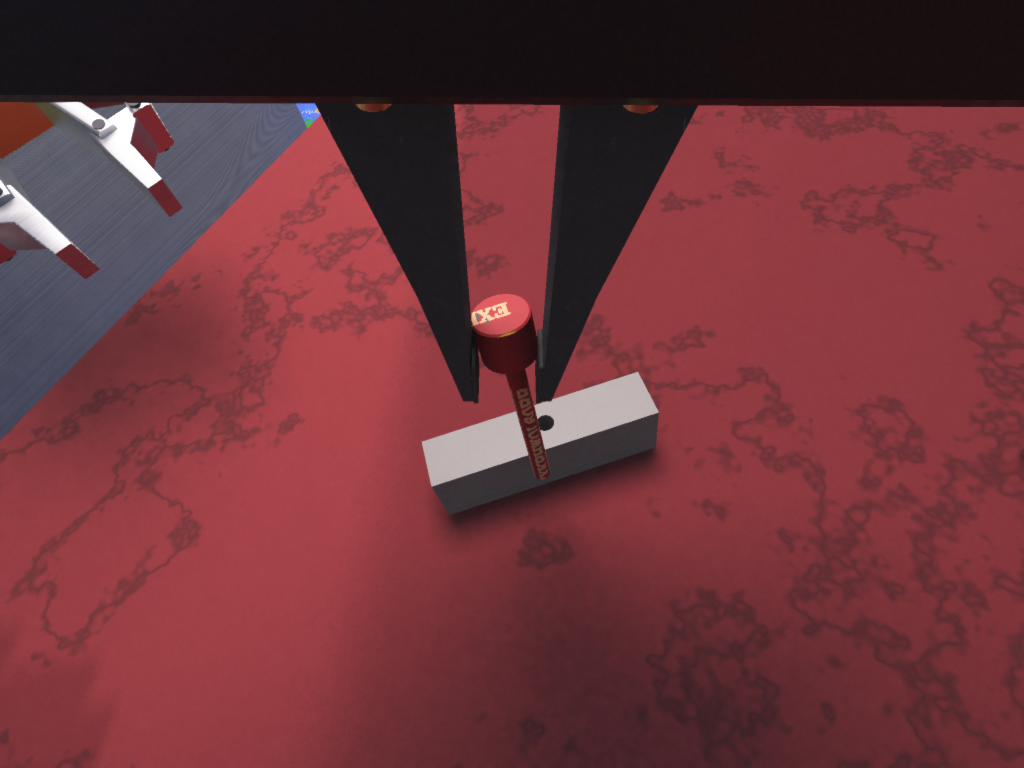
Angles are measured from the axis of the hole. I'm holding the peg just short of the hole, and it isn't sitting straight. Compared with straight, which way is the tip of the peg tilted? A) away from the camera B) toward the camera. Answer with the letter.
B
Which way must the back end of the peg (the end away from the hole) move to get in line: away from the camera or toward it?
Toward it
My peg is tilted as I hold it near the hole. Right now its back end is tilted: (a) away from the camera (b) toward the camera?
a
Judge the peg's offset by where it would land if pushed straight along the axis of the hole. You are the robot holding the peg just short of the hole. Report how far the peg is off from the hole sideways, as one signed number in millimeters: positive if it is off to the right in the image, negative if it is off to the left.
-5.0 mm
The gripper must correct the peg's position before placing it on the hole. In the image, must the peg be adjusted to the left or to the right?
To the right
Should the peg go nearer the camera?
No
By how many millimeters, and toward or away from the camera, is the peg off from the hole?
19.5 mm toward the camera.
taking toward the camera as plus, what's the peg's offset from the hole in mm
+19.5 mm
